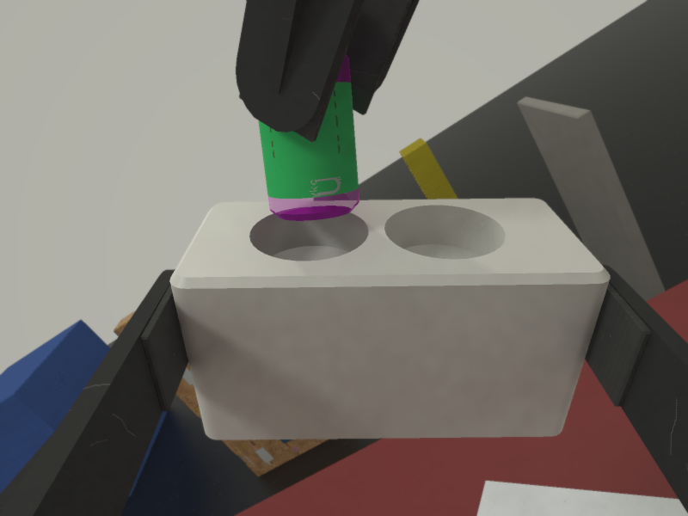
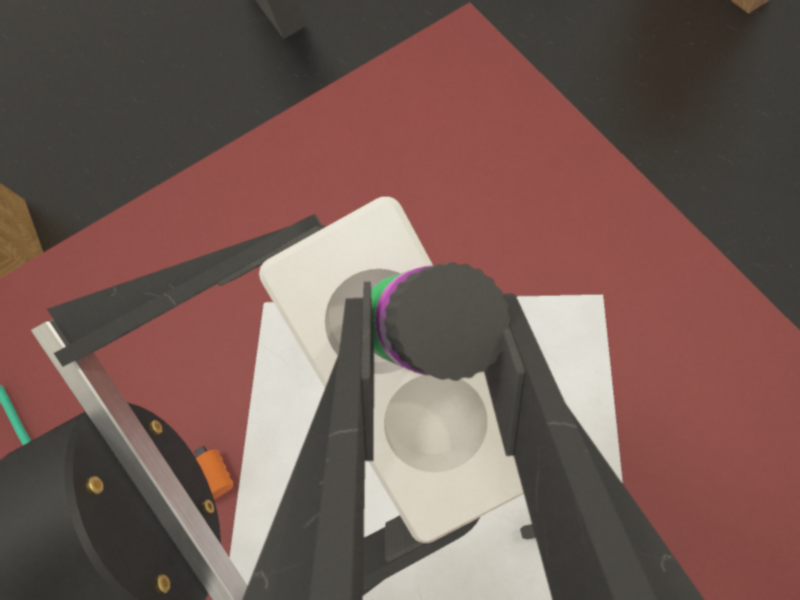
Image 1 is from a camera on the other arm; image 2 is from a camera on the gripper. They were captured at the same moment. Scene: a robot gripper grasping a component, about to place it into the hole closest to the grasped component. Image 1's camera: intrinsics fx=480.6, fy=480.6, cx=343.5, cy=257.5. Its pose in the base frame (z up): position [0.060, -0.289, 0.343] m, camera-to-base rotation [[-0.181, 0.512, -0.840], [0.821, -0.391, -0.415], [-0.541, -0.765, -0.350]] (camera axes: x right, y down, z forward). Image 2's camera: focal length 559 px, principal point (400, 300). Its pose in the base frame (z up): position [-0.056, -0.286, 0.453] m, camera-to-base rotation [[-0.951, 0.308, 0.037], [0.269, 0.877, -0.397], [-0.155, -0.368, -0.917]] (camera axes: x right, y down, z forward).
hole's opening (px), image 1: (309, 230)
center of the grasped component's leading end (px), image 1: (315, 212)
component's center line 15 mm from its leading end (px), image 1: (309, 153)
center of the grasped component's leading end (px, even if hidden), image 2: (398, 318)
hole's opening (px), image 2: (378, 322)
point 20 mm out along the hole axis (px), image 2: (378, 338)
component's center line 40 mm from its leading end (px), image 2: (439, 320)
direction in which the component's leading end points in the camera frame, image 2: [-0.21, 0.02, 0.98]
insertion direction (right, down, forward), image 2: [-0.03, -0.15, 0.99]
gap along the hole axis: 2 mm
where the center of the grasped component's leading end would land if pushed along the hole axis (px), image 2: (398, 317)
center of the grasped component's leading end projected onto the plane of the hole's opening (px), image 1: (315, 221)
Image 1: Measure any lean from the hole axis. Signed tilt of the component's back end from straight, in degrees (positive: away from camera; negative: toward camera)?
+14°
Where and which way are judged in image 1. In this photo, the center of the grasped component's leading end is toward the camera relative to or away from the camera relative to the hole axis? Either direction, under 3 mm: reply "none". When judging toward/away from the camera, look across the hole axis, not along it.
away
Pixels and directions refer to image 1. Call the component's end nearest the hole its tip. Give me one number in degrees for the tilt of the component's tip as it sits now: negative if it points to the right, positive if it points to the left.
-3°
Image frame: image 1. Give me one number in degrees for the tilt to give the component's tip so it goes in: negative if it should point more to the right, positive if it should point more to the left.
+3°
